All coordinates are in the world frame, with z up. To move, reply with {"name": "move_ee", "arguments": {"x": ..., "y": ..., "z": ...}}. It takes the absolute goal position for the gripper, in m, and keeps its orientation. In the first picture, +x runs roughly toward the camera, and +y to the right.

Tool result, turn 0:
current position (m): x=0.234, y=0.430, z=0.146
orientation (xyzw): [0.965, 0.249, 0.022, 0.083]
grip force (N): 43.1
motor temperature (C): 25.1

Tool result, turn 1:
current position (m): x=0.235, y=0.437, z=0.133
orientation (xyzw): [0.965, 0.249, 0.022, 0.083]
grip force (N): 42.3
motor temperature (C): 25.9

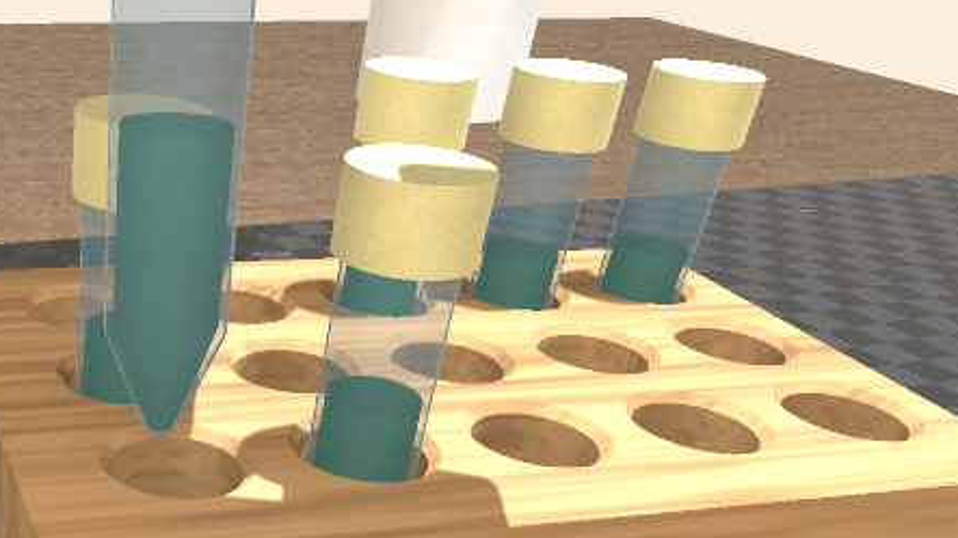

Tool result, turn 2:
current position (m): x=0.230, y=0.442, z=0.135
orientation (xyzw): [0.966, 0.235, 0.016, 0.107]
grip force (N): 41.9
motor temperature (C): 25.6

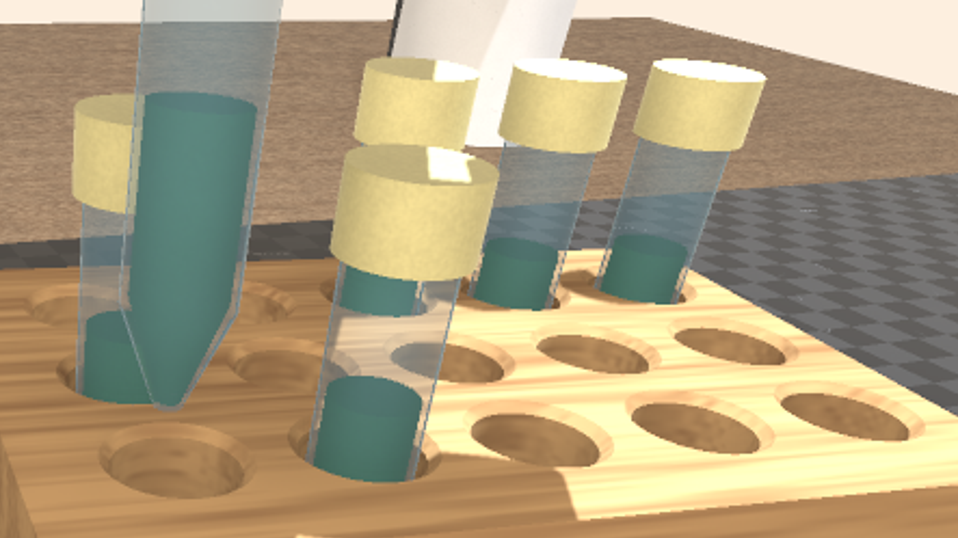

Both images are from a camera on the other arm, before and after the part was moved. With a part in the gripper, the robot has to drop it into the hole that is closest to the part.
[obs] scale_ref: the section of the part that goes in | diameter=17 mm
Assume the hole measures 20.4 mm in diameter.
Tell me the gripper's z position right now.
0.135 m
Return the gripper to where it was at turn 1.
{"name": "move_ee", "arguments": {"x": 0.235, "y": 0.437, "z": 0.133}}
